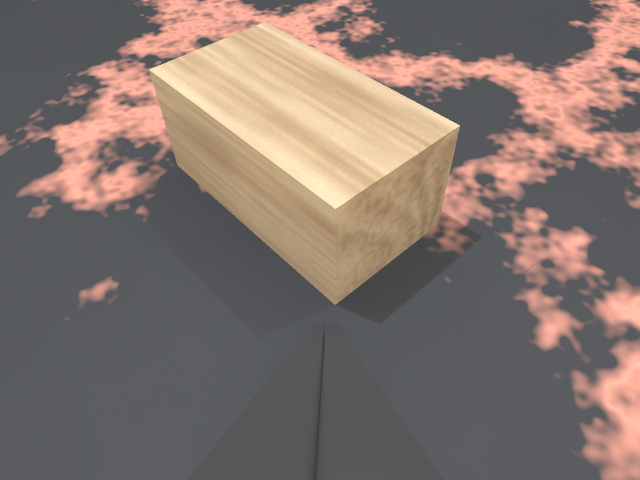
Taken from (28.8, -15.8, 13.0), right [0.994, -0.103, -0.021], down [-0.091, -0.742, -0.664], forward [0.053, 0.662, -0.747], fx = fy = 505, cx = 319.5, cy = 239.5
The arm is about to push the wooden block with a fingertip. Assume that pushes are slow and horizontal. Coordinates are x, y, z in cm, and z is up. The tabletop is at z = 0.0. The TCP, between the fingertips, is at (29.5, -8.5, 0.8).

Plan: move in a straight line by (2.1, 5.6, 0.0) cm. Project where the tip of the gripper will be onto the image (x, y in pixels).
(366, 191)

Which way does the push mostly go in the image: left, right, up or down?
up

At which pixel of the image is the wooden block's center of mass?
(296, 148)

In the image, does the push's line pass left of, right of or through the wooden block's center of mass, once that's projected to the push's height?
Right of it

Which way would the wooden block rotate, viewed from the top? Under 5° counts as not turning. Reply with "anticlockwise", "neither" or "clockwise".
anticlockwise
